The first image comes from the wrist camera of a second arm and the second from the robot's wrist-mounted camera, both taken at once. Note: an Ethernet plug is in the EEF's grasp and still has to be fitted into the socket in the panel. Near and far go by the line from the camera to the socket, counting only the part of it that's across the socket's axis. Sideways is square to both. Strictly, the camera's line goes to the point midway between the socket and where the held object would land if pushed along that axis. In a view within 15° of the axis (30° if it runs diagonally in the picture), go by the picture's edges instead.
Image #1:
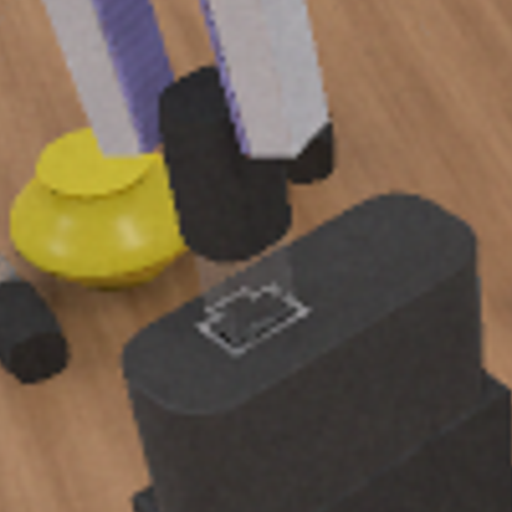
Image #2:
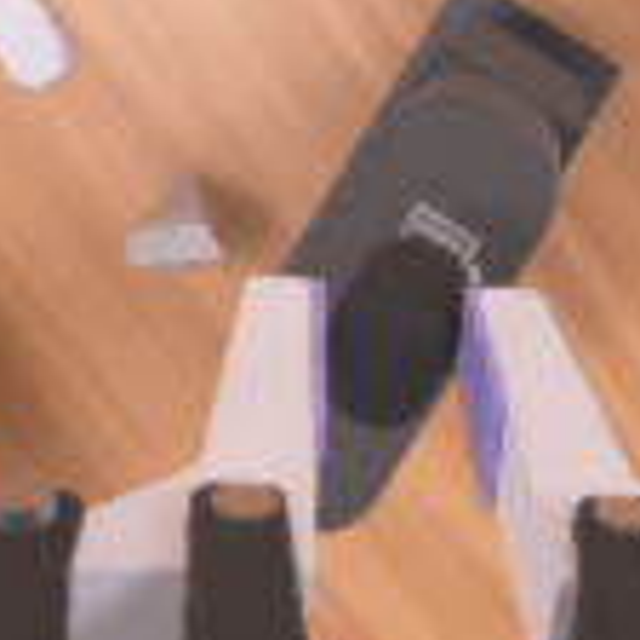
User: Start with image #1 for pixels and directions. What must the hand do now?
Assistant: It's lined up and straight, so push it straight in.
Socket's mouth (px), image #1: (253, 319)
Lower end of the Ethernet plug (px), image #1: (253, 318)
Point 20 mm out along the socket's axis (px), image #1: (232, 201)
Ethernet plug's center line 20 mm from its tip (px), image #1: (231, 200)
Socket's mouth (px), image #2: (421, 268)
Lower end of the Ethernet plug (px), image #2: (420, 269)
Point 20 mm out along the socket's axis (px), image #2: (401, 315)
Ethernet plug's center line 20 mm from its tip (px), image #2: (401, 315)
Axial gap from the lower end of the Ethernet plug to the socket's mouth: 0.2 mm
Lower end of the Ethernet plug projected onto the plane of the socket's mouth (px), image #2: (420, 268)
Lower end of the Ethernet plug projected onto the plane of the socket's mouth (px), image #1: (253, 319)
